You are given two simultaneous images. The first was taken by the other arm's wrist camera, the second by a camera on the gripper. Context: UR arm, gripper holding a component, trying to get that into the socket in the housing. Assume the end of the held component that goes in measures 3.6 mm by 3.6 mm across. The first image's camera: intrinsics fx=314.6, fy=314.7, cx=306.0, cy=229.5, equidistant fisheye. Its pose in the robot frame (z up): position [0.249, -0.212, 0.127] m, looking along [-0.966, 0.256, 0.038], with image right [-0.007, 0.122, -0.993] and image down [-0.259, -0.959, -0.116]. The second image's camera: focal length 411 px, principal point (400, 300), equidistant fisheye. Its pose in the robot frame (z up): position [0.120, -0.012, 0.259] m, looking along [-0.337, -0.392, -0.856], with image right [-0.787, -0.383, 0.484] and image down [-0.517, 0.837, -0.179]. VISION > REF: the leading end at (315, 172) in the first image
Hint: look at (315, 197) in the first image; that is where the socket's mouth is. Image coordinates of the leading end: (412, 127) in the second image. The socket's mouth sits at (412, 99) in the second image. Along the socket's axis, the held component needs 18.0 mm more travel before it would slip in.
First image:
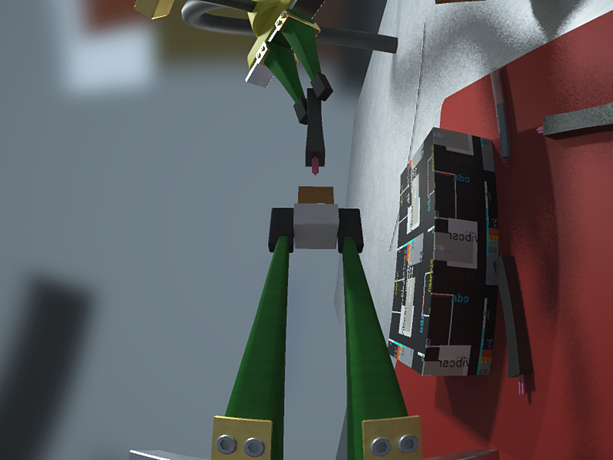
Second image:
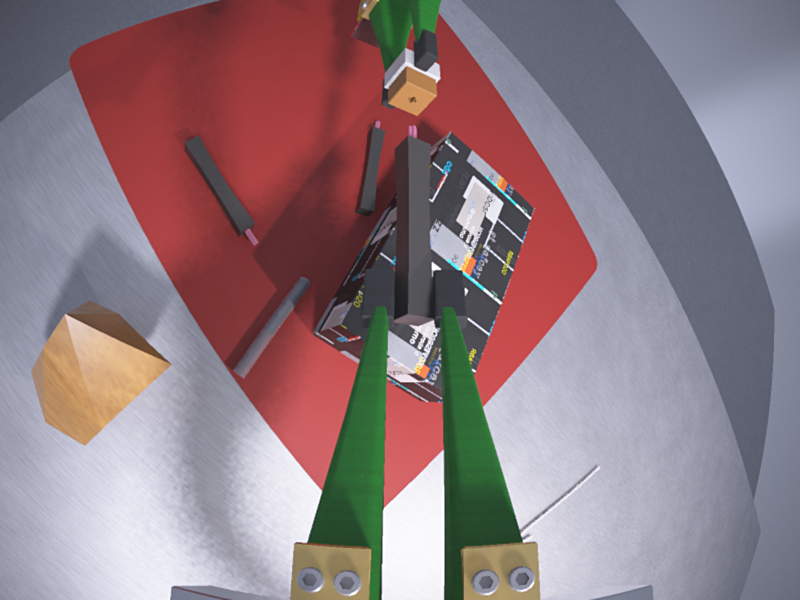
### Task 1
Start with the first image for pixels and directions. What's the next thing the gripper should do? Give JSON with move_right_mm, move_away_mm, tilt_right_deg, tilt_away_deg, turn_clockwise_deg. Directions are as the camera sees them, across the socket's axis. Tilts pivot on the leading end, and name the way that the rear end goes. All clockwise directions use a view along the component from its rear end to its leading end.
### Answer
{"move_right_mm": -0.1, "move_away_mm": 0.0, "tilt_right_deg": 0, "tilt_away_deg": 0, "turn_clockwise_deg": 0}
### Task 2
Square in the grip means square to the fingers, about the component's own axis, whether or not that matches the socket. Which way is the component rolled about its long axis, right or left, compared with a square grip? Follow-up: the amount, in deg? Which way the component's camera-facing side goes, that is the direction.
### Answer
Unclear from this view: probably between 36.0° left and 4.0° left. A closer look or another angle would help.
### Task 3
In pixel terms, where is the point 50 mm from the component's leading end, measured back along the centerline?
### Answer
(314, 120)
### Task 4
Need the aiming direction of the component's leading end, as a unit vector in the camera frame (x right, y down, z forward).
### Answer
[-0.01, 0.80, -0.60]
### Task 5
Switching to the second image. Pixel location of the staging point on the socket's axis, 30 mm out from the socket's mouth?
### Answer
(412, 148)
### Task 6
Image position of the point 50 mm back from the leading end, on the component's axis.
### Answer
(413, 227)
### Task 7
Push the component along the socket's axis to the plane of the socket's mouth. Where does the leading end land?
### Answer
(412, 100)
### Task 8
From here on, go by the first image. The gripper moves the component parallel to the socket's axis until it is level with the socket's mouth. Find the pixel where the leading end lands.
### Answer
(315, 197)
